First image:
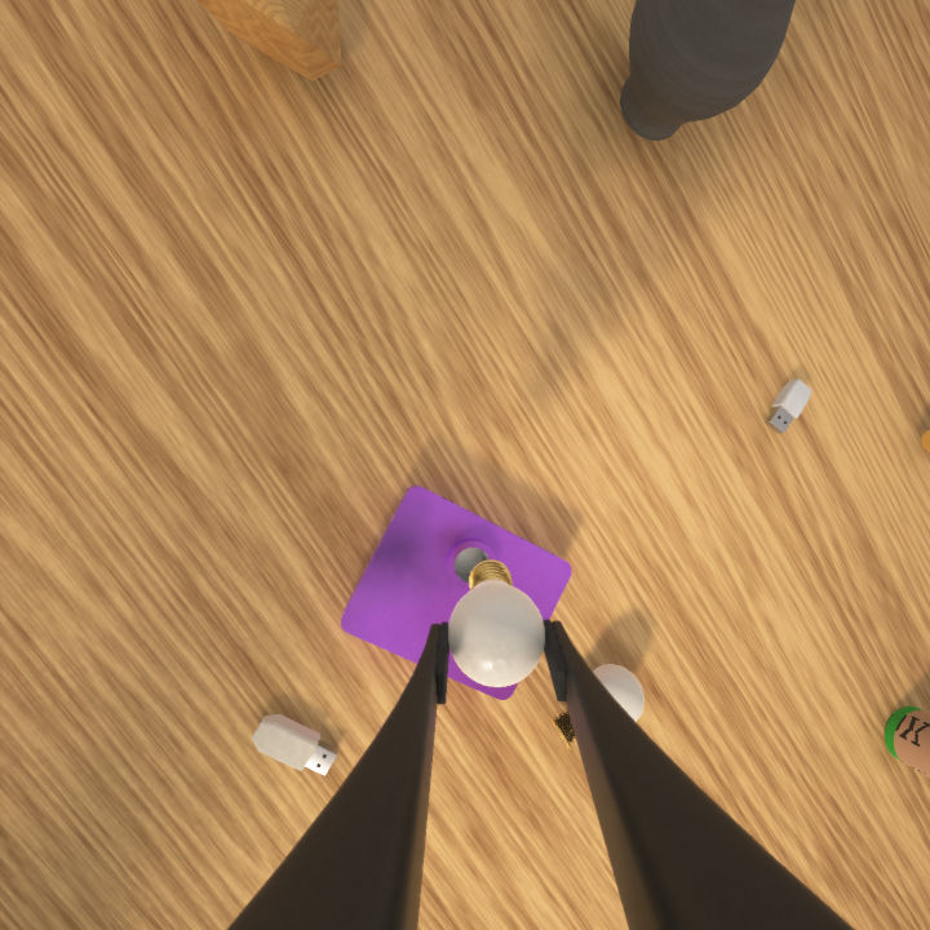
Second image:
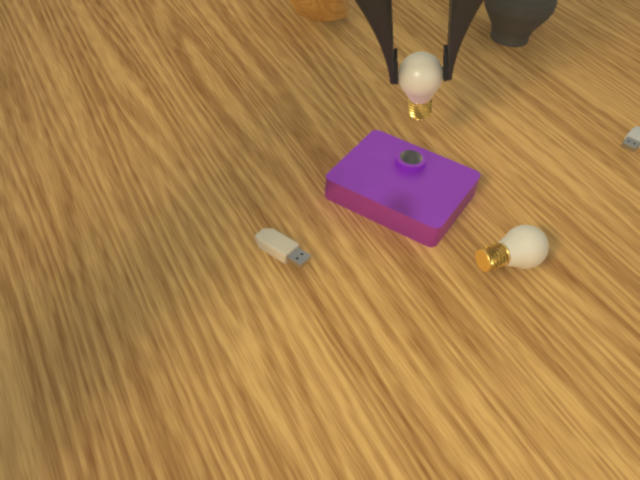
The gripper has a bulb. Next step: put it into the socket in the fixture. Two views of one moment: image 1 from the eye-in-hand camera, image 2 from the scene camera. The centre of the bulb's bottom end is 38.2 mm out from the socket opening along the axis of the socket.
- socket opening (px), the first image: x=472, y=565
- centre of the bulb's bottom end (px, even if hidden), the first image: x=490, y=577
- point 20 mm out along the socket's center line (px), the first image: x=480, y=576
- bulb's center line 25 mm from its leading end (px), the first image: x=494, y=613
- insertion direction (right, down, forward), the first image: [-0.16, -0.01, 0.99]
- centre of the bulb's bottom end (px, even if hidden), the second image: x=420, y=112
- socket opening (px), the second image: x=411, y=157
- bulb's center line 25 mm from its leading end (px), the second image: x=420, y=87
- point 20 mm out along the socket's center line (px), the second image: x=415, y=135
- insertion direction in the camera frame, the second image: [-0.06, 0.70, 0.71]
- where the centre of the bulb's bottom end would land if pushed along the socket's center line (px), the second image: x=411, y=153
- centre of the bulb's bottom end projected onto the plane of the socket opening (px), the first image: x=473, y=557
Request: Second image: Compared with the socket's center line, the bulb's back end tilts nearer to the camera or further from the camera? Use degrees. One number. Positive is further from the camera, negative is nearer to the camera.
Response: -14
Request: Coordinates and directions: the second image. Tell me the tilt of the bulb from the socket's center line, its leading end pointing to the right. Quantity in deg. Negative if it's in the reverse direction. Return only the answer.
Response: 8
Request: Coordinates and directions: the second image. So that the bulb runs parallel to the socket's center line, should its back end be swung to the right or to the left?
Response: right
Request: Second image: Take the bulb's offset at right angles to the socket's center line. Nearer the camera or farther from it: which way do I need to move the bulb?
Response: Nearer the camera.
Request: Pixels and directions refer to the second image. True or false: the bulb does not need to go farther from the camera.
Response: True
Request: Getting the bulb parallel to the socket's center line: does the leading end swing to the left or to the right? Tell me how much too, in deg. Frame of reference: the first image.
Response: left, 9 degrees
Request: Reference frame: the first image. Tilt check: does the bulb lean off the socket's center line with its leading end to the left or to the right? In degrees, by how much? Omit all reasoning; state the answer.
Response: right, 9 degrees
